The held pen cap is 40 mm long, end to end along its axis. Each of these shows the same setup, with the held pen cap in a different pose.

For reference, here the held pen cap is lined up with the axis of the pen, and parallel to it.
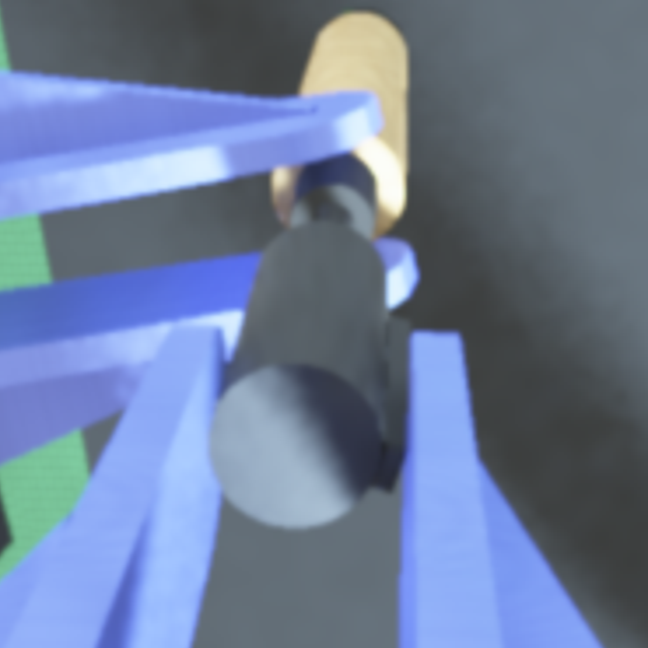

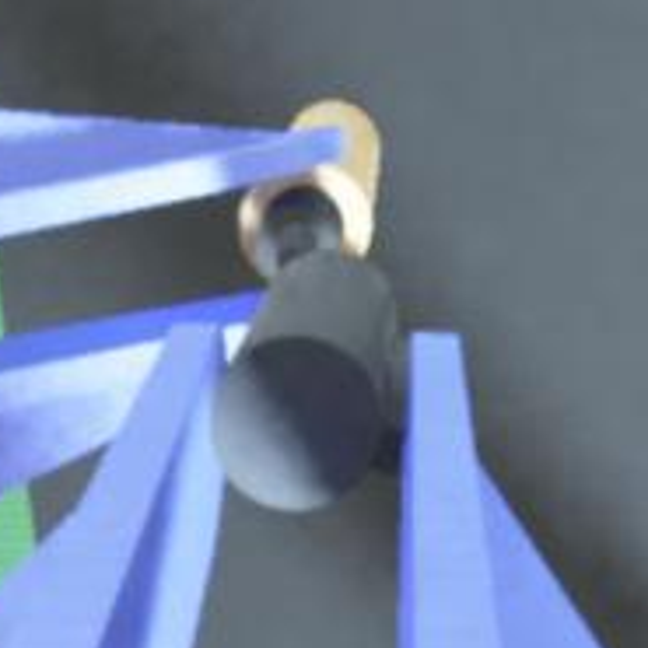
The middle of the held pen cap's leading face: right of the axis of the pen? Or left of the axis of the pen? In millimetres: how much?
right, 5.7 mm
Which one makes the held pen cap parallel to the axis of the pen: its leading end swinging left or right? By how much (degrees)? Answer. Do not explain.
left, 2 deg
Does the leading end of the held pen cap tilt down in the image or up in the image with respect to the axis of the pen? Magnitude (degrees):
0 deg
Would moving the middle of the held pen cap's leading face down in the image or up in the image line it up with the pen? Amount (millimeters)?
up, 3.8 mm
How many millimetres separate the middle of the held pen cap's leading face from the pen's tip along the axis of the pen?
Can't tell exactly from nearly end-on: probably 0 to 20 mm. A side view would help.

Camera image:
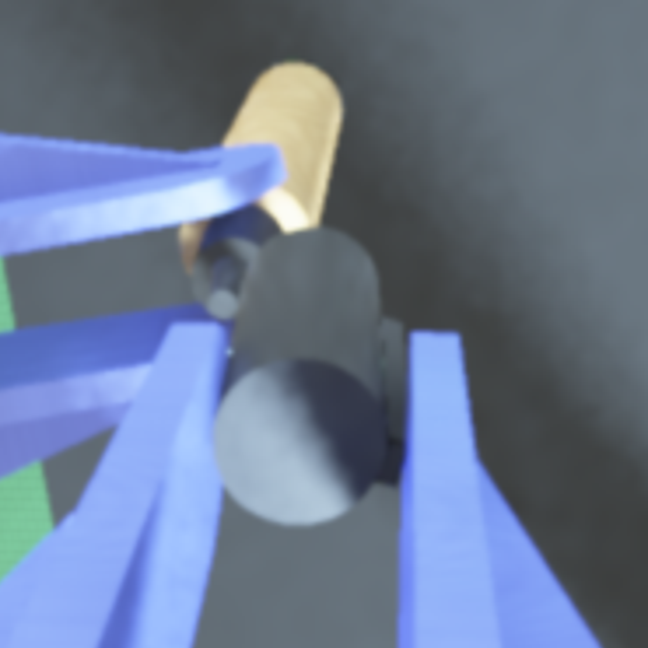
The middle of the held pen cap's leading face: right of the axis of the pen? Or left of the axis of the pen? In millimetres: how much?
right, 10.1 mm
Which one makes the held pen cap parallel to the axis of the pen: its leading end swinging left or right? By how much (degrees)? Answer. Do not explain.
right, 2 deg
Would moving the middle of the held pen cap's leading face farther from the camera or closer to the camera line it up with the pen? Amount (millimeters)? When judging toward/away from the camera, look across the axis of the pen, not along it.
farther, 9.0 mm
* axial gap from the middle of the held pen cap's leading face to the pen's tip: 10.9 mm

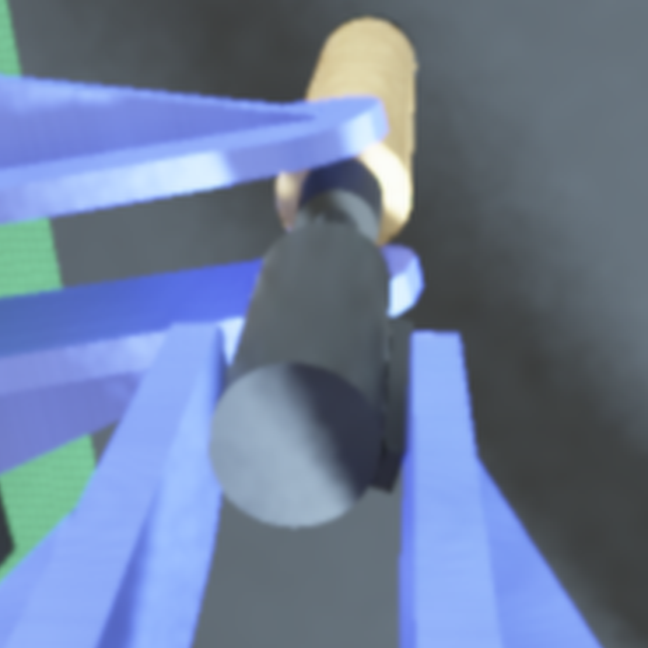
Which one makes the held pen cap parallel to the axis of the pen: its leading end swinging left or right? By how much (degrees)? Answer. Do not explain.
0 deg
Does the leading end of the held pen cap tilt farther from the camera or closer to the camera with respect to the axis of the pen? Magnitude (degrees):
0 deg
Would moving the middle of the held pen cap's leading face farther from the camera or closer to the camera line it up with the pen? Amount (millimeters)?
closer, 0.1 mm
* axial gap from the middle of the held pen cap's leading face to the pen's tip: 9.7 mm

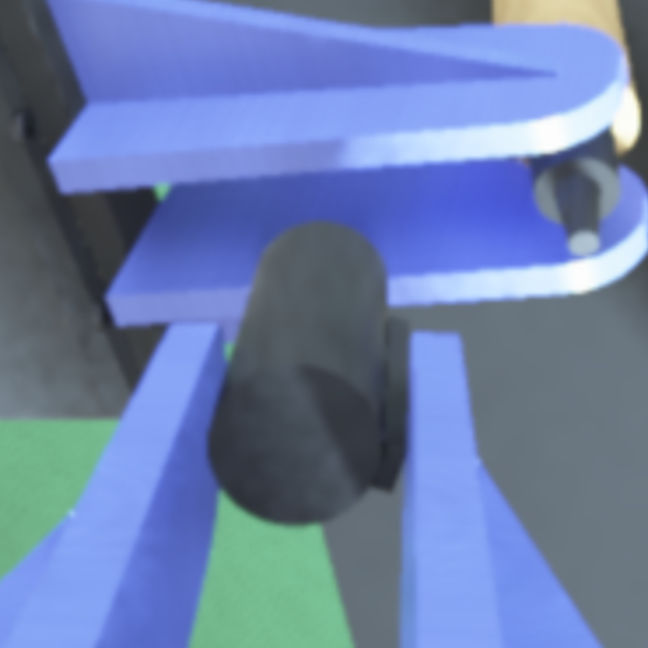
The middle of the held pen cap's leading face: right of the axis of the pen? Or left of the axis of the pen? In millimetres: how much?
left, 32.0 mm
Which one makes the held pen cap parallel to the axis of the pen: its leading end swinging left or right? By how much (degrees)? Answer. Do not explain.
right, 2 deg
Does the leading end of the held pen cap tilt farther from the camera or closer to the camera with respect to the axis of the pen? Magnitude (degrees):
farther, 21 deg
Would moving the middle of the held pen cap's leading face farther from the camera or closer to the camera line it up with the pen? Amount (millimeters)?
closer, 1.2 mm
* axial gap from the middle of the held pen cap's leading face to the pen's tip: 5.6 mm

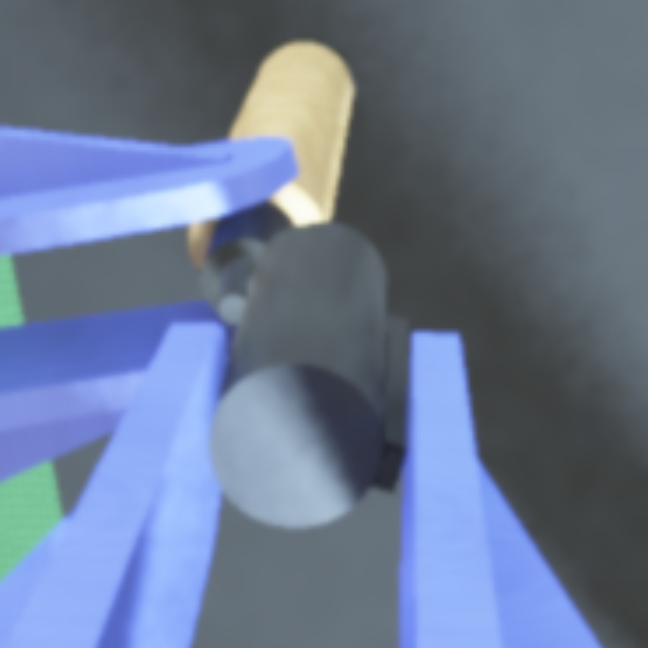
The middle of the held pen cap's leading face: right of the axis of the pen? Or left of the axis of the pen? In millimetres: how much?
right, 9.3 mm
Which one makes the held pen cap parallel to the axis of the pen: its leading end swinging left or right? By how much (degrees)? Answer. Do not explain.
right, 1 deg
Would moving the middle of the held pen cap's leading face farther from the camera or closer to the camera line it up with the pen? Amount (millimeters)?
farther, 7.0 mm
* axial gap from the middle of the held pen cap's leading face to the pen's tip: 3.1 mm

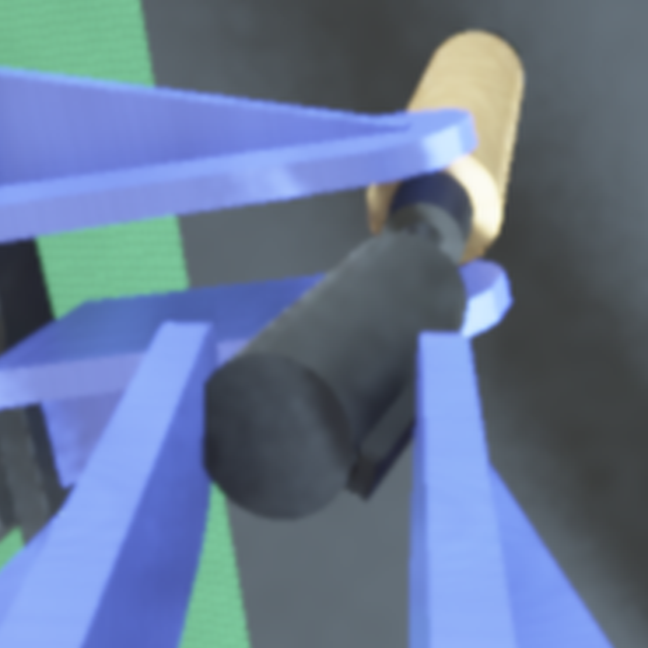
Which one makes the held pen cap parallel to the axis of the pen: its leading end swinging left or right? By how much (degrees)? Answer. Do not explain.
left, 11 deg
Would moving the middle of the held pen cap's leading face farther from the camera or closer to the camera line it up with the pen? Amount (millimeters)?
closer, 0.2 mm
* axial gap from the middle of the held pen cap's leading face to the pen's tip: 9.0 mm

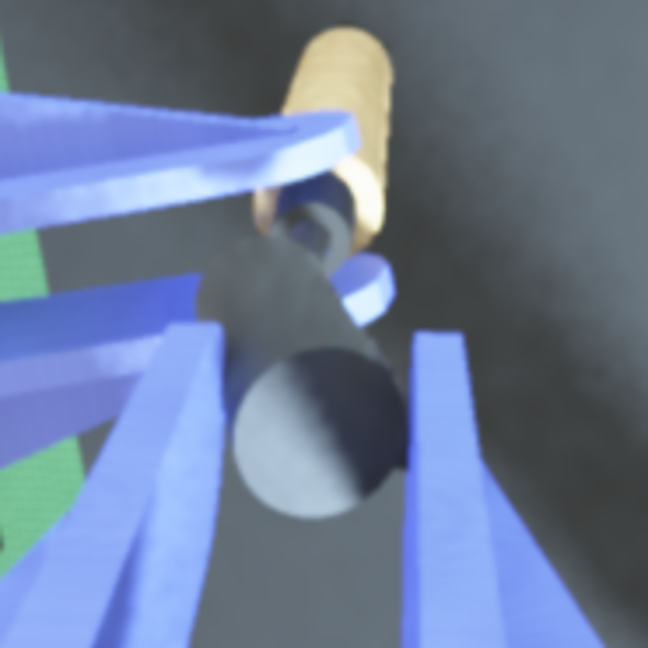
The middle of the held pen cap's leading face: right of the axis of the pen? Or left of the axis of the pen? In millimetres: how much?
left, 4.2 mm
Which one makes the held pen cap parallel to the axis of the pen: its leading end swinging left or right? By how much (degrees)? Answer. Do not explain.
right, 13 deg
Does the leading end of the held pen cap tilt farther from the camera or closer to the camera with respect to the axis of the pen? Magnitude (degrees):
farther, 7 deg
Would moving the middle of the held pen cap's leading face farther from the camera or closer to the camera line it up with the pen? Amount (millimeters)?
farther, 1.6 mm
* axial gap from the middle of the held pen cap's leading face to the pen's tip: 17.7 mm
